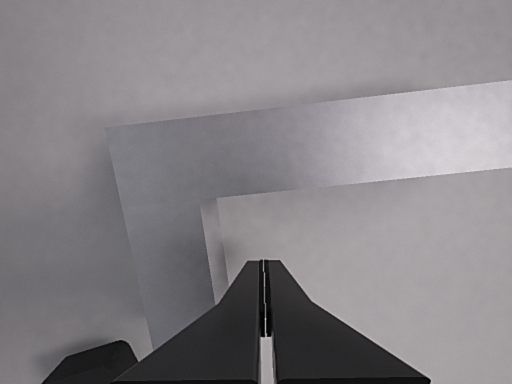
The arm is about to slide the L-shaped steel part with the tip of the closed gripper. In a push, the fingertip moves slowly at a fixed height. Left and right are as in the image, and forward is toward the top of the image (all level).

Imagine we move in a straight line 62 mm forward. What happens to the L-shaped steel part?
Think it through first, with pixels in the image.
The push goes from (263, 270) to (264, 117).
In the image, it goes mostly up.
The center of mass is at (262, 192).
The push's line passes through the center of mass.
Pushing up, through the center of mass, slides it with almost no turn.
Answer: It slides along with almost no turn.

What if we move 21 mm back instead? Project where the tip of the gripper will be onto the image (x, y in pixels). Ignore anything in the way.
(263, 315)

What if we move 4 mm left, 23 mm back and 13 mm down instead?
(255, 299)

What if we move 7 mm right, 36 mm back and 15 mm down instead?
(275, 320)
